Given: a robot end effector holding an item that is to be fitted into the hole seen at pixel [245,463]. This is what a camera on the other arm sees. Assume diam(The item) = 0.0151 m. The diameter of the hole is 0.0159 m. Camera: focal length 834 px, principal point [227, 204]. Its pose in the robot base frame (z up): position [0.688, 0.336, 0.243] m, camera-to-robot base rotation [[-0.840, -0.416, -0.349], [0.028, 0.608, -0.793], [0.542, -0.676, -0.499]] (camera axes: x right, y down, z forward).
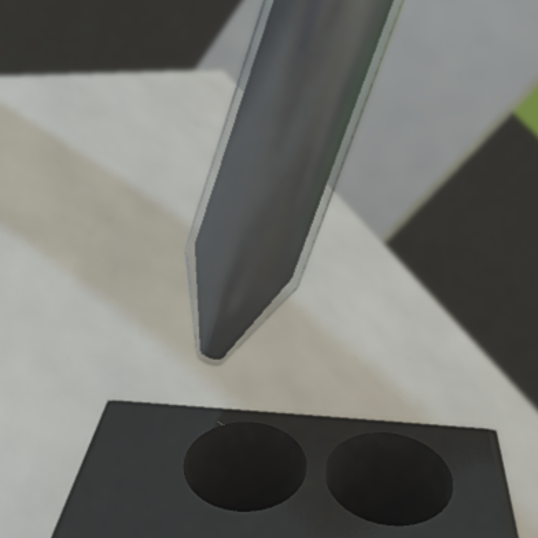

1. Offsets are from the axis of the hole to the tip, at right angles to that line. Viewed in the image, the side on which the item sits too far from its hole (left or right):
Left
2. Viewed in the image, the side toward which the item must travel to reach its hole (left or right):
Right
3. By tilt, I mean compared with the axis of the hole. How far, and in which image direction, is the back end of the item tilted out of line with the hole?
19.1° to the right
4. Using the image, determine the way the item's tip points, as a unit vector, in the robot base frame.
[-0.23, 0.32, -0.92]
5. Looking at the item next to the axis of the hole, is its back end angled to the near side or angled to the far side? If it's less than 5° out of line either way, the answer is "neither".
far side
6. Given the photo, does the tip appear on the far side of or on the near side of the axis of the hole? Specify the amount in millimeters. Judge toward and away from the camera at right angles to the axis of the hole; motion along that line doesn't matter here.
far side, 7 mm
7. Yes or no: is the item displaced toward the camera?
No
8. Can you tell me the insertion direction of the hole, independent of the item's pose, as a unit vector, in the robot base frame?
[-0.55, 0.19, -0.81]
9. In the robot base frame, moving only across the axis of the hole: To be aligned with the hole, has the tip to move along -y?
no
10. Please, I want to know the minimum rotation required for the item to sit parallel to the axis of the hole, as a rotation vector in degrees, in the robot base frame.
[-5, 19, 8]
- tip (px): [209, 358]
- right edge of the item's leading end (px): [223, 362]
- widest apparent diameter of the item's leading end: 29 px
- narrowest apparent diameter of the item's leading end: 13 px
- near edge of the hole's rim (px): [247, 511]
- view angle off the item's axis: 63.1°
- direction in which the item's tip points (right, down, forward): [-0.30, 0.91, 0.29]
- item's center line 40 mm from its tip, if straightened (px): [197, 56]
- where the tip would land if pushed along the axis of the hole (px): [213, 429]
